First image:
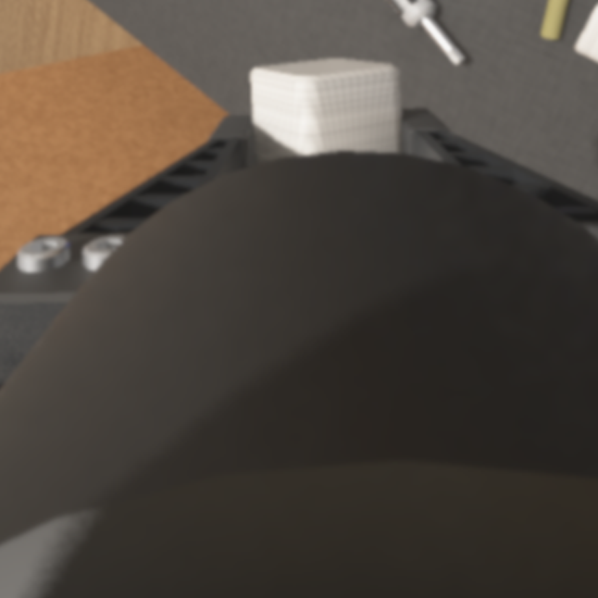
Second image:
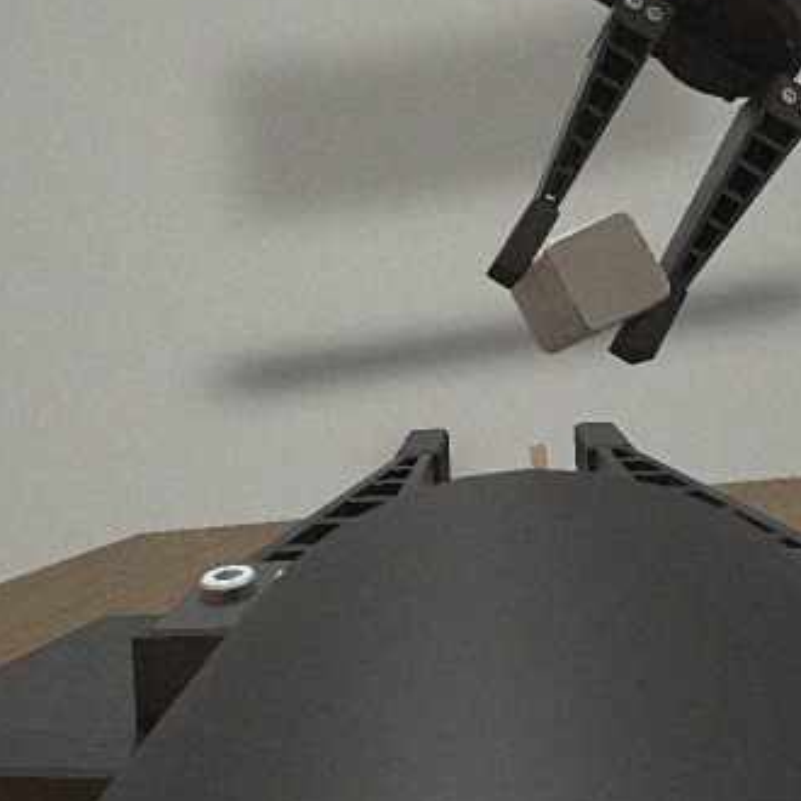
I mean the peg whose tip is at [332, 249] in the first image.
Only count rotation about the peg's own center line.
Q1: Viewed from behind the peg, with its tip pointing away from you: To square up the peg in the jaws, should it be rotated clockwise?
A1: yes
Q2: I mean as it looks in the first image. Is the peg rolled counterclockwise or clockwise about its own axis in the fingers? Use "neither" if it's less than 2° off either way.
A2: counterclockwise
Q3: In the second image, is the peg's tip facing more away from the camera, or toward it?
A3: toward
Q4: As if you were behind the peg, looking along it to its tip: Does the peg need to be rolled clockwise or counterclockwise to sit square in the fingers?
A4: clockwise
